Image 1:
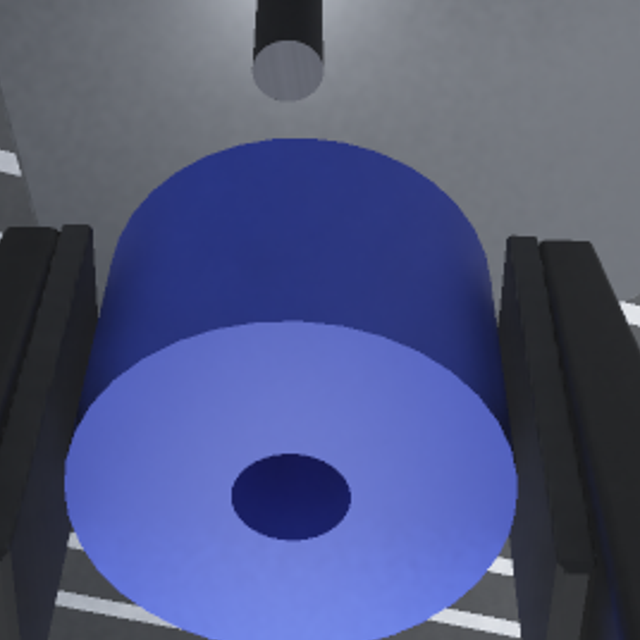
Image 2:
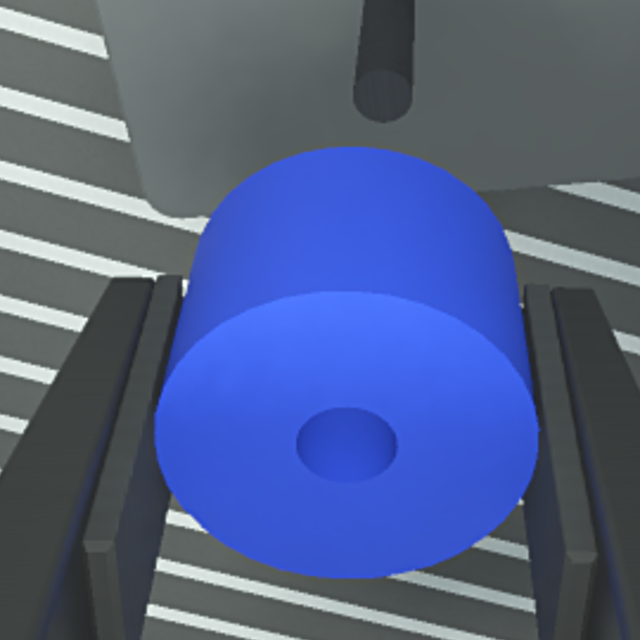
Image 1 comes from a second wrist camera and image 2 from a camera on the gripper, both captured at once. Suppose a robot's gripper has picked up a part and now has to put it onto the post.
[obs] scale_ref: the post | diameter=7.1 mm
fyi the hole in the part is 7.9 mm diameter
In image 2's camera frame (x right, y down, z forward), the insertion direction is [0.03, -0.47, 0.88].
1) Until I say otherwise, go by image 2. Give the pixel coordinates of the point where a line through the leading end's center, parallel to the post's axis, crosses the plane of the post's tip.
(370,101)

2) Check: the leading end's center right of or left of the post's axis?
left

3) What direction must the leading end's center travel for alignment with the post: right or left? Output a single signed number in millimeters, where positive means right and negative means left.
+1

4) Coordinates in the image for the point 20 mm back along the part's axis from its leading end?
(347,439)

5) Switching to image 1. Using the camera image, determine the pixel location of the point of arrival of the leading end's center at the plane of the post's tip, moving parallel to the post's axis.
(301,65)

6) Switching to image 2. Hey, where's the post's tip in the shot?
(382,96)

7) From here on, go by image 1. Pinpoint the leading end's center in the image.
(300,295)

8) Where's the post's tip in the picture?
(287,71)

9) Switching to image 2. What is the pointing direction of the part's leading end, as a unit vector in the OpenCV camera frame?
[0.00, -0.48, 0.88]

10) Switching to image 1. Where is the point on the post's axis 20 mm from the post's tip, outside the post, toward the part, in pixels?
(285,188)

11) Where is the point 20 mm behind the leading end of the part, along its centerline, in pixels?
(291,490)

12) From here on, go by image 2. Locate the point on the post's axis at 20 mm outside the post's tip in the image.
(376,187)

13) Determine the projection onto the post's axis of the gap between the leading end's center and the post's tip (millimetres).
35 mm

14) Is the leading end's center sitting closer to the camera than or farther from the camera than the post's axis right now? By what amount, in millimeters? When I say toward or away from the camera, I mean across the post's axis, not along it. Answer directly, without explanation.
farther, 1 mm

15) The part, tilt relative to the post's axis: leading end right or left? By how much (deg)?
left, 1.5°

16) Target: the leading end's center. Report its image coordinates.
(354,283)

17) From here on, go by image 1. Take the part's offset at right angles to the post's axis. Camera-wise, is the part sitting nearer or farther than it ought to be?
nearer

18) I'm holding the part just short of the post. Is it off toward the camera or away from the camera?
It's off toward the camera.
